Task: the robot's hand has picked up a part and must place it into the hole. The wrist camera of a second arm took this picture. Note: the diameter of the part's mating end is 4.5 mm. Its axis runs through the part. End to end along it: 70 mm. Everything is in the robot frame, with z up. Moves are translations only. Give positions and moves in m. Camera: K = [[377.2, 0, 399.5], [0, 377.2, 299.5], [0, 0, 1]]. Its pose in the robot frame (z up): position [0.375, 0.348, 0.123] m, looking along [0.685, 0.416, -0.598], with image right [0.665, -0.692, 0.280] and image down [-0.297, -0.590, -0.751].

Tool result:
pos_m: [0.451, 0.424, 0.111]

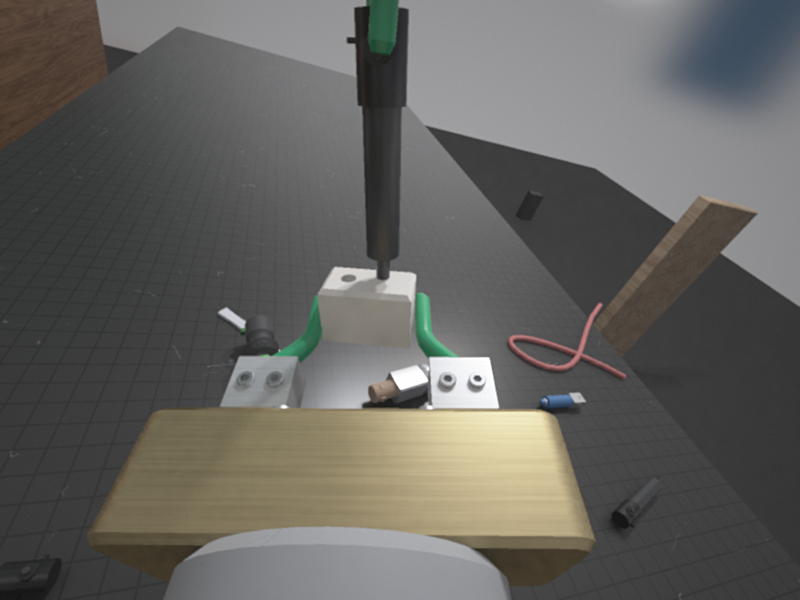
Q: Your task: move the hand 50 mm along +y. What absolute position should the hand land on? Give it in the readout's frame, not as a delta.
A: [0.451, 0.474, 0.111]
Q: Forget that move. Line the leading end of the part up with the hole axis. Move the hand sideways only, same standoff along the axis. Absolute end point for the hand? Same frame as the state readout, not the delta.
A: [0.443, 0.431, 0.108]
